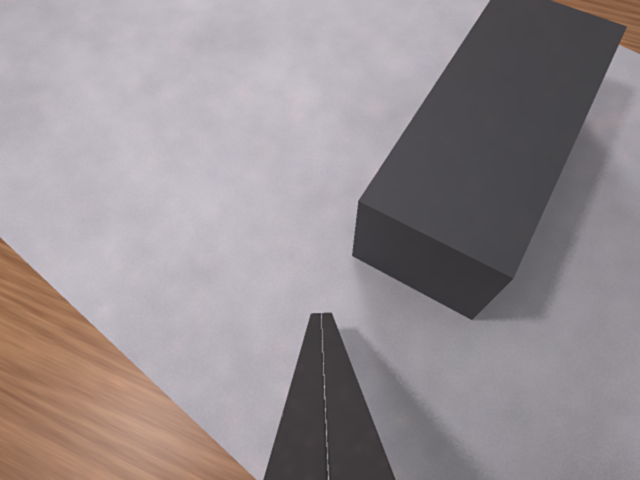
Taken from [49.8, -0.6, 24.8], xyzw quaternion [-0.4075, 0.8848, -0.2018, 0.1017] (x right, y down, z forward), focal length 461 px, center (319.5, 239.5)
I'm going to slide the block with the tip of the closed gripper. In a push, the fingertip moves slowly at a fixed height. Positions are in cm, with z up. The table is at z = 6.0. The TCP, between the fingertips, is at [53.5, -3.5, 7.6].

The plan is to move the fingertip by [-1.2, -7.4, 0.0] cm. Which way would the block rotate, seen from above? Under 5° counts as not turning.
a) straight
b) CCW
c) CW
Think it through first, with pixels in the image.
The push goes from [321, 328] to [475, 235].
In the image, it goes mostly right.
The center of mass is at [487, 143]. Projected to the push's height, it's at [481, 154].
The push's line passes below the center of mass.
Pushing right, below the center of mass, turns it counterclockwise.
Answer: b
